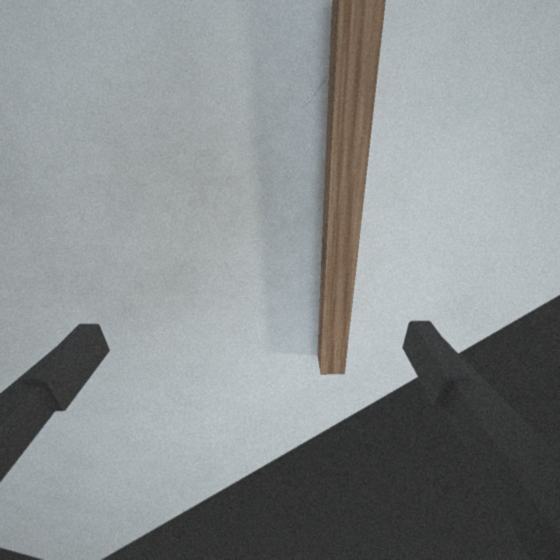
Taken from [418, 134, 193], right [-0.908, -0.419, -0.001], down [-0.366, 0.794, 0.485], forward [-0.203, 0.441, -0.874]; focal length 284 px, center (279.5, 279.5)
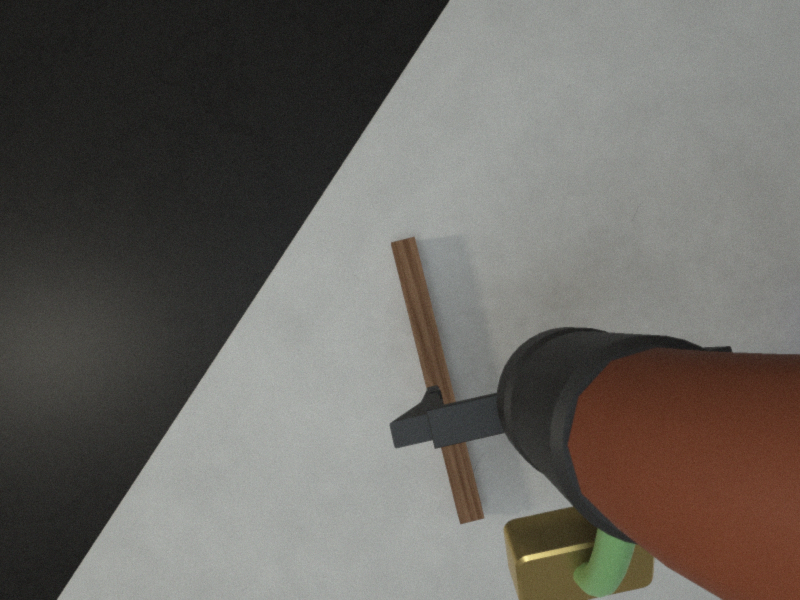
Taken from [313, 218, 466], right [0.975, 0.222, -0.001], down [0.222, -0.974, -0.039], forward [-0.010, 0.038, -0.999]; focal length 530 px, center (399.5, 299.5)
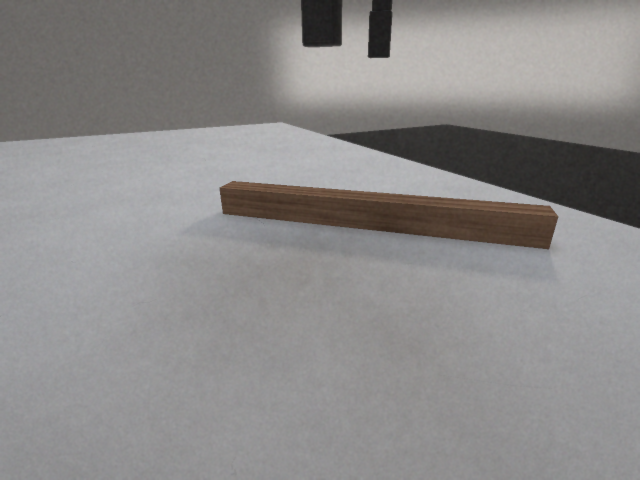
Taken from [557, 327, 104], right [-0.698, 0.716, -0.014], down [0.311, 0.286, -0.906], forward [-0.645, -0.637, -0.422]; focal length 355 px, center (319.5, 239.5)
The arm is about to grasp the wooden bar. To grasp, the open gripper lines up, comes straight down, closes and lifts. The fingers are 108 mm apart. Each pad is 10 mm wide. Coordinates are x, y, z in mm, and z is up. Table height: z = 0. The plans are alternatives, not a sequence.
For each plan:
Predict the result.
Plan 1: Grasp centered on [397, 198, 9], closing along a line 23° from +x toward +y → A finger hits the wooden bar on the way in.
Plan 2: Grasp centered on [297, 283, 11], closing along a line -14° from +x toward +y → It slips out as the fingers close.
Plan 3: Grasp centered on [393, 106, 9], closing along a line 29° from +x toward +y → It's held firmly, and lifts cleanly.
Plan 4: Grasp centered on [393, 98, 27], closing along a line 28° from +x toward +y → The fingers miss it, and close on air.
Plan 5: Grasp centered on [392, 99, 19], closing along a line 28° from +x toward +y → It's held firmly, and lifts cleanly.
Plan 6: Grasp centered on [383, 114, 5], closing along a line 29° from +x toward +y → It's held firmly, and lifts cleanly.
